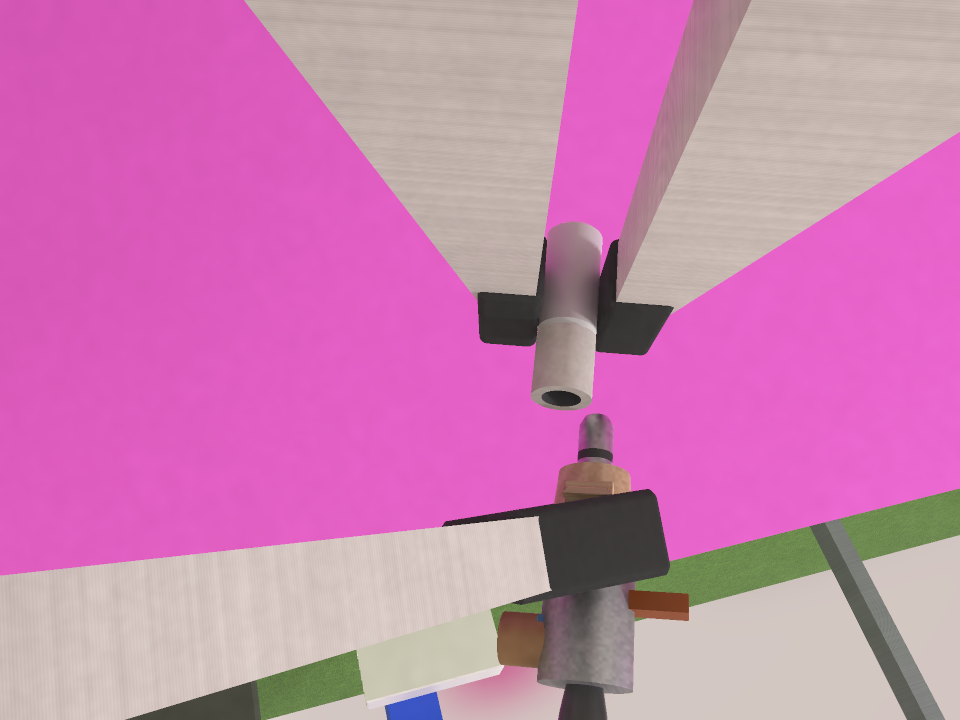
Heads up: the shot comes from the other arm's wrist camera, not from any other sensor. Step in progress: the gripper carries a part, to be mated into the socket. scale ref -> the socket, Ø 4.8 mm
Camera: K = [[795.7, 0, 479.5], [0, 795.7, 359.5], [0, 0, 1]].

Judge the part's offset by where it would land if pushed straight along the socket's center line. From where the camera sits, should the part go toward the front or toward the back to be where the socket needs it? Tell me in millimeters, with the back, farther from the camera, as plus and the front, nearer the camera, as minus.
-4.9 mm
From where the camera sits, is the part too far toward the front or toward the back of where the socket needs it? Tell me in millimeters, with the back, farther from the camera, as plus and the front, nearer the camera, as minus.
+4.9 mm
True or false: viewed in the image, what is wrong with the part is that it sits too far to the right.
True
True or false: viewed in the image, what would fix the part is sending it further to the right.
False
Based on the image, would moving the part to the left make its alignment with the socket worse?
No
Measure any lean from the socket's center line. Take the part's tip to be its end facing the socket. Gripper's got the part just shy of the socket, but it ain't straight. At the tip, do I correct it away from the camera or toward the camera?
Toward
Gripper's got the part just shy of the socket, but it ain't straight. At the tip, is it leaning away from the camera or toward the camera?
Away
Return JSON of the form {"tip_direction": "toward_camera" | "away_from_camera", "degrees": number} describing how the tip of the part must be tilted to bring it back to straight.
{"tip_direction": "toward_camera", "degrees": 2}
